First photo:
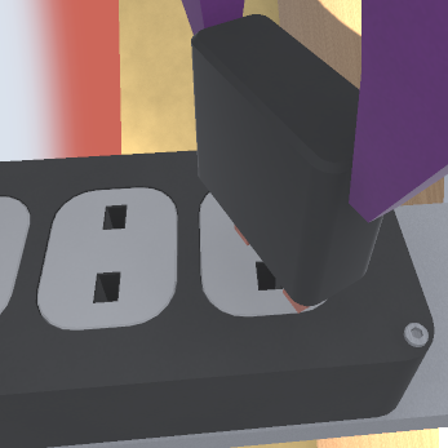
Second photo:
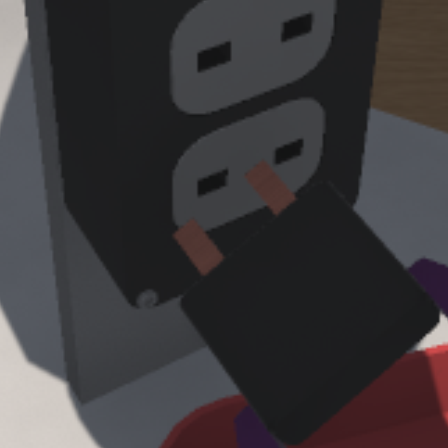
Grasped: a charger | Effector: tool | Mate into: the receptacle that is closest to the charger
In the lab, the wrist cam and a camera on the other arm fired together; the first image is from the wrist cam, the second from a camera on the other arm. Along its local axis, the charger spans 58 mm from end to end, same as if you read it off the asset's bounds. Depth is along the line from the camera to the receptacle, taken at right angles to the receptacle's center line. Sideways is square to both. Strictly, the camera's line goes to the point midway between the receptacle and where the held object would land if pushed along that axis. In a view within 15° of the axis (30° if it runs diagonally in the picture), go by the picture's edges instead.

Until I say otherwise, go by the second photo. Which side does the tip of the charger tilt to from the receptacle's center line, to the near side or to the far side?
Near side
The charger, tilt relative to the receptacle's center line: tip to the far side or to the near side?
Near side
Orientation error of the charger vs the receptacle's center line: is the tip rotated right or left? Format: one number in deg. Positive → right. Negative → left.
-0.8
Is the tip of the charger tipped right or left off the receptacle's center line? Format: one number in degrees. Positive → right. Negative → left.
-0.8
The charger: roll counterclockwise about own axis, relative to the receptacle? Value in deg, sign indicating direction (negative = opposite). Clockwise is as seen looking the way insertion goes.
27.4
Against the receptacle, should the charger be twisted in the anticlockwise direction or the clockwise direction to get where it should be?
clockwise
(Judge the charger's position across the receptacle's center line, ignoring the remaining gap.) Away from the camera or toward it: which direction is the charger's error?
Toward the camera.
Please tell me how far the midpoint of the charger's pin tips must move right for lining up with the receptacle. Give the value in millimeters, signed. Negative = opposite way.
10.7
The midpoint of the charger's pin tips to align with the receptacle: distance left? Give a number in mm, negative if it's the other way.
-10.7
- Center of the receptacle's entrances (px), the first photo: (264, 239)
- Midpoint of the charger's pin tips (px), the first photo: (270, 266)
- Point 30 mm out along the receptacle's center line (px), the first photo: (267, 164)
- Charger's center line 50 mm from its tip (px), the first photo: (285, 111)
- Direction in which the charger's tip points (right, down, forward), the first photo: [-0.02, 0.73, 0.68]
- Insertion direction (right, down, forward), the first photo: [0.00, 0.72, 0.70]
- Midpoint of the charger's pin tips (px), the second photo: (220, 199)
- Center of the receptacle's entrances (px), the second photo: (251, 167)
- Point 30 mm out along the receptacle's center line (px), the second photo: (315, 247)
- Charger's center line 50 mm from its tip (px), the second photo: (337, 346)
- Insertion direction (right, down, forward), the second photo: [-0.55, -0.58, 0.60]
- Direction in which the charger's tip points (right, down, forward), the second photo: [-0.57, -0.59, 0.57]
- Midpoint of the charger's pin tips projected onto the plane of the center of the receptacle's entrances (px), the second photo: (209, 184)
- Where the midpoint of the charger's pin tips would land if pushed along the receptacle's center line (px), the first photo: (270, 277)
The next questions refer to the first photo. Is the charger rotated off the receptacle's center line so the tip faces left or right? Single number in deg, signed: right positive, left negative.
-1.1
